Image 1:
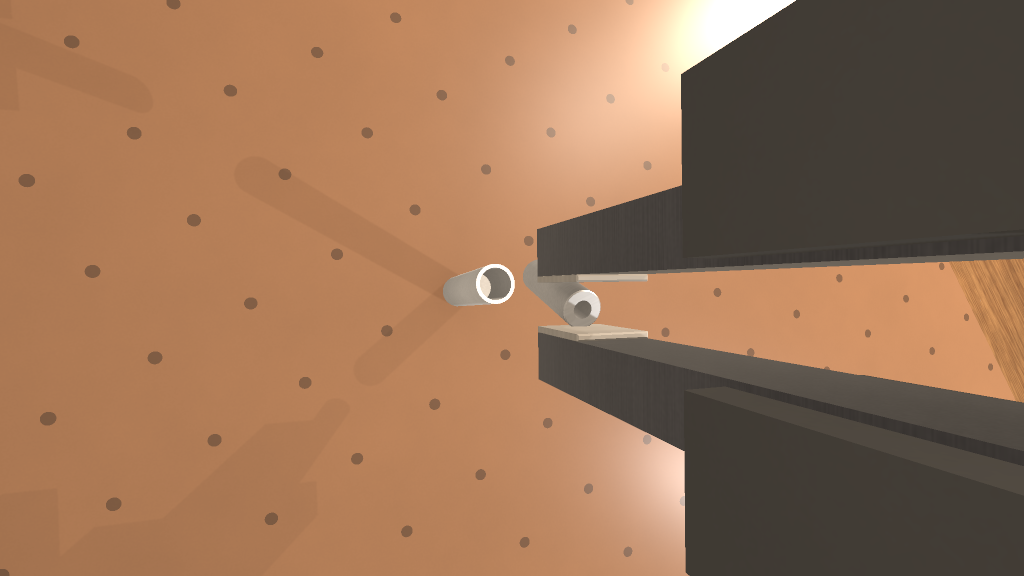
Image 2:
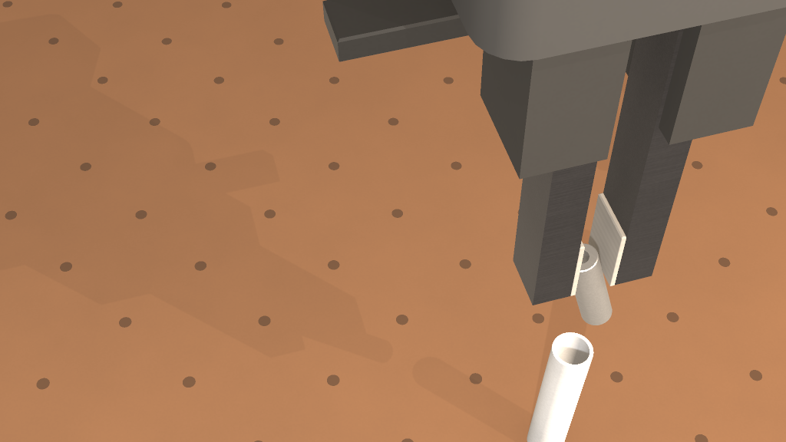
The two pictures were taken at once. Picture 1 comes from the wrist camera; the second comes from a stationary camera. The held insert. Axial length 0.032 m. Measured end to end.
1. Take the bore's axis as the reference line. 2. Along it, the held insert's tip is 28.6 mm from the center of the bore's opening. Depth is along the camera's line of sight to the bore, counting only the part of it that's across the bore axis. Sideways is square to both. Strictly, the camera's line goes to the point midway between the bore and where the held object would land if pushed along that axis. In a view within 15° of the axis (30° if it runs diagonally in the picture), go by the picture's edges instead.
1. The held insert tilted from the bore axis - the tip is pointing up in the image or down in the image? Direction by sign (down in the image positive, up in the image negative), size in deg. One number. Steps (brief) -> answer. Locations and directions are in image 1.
Tip at (538, 275)
30 mm back along its center line: (580, 307)
If it were straight, that would be at (584, 266)
The difference has a component of 40.0 px down in the image
At about 4.31 px/mm, that's 40.0 / 4.31 = 9.3 mm
Its back end leans asin(9.3 / 30) = 18° that way, so its tip points up in the image
Answer: -18
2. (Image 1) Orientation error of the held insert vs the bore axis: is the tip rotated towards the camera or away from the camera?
Away
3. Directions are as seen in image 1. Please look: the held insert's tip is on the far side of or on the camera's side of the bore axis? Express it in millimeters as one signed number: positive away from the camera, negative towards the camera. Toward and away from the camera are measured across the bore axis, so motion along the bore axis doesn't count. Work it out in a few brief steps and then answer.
Image 1: tip at (538, 275), bore at (495, 283)
Image 2: tip at (596, 311), bore at (572, 349)
Let g be the gap along the axis, d the offset away from image 1's camera, and s the offset downward in image 1
s ≈ 0.0 mm
In image 1 it looks 12.5 mm out along the axis: 0.28 g + 0.96 d = 12.5
In image 2 it looks 13.1 mm out along the axis: 0.55 g - 0.58 d - 0.6 s = 13.1
Solving: g = 28.7 mm, d = 4.6 mm
Answer: +4.6
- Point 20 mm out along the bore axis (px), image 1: (513, 280)
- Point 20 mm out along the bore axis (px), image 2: (583, 315)
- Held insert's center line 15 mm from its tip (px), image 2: (589, 286)
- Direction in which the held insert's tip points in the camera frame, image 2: [0.28, 0.55, 0.79]
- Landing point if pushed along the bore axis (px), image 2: (580, 361)
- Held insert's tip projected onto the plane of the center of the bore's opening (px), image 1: (508, 281)
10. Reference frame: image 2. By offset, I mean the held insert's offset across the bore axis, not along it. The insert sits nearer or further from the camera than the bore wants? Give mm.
Nearer, 3.3 mm.
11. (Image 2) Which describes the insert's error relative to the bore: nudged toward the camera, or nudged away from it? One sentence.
It's nudged toward the camera.
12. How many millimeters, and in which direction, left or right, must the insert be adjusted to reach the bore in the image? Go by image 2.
3.4 mm, left
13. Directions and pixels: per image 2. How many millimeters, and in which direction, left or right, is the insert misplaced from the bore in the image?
3.4 mm, right
